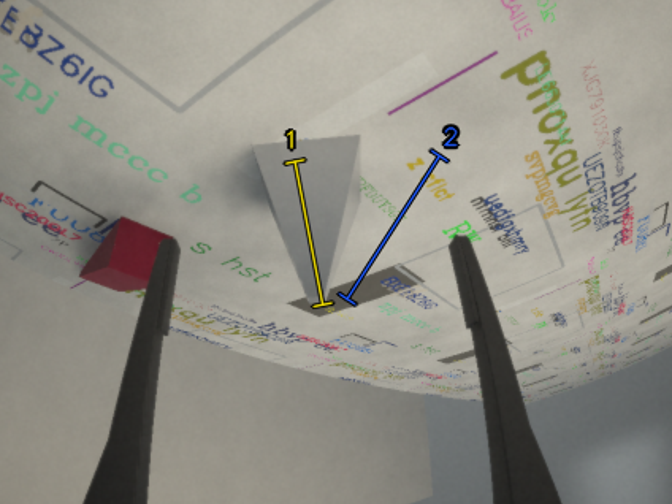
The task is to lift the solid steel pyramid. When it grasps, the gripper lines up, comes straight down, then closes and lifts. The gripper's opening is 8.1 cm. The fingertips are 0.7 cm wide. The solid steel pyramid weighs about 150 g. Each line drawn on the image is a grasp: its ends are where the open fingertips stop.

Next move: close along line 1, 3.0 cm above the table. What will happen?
It's held firmly, and lifts cleanly.
